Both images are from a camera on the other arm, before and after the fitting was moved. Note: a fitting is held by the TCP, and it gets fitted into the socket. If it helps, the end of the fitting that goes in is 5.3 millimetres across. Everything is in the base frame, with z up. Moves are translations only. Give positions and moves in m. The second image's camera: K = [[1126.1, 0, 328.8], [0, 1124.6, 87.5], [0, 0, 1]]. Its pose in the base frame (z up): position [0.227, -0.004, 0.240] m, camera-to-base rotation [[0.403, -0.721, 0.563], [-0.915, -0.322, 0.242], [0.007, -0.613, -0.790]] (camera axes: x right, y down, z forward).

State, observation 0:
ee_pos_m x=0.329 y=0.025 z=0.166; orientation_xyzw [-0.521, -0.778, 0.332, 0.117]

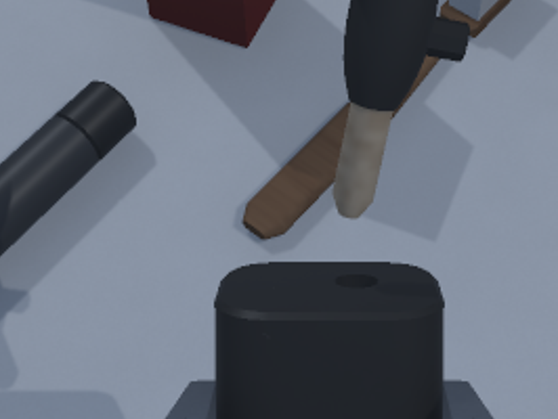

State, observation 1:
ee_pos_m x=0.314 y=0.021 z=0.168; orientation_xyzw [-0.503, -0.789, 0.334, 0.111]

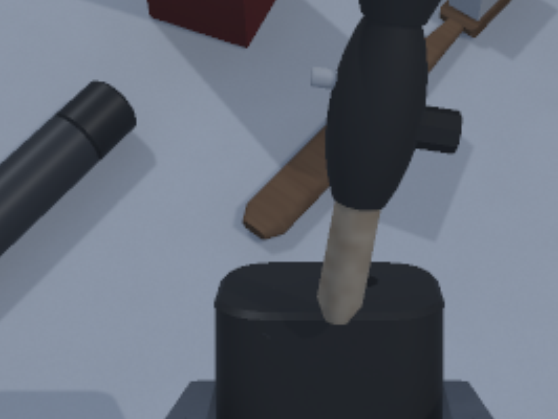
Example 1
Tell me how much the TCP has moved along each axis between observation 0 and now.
x=-0.015 y=-0.004 z=0.002
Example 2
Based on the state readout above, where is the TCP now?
x=0.314 y=0.021 z=0.168
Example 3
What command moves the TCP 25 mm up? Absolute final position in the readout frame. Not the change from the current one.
x=0.314 y=0.021 z=0.193
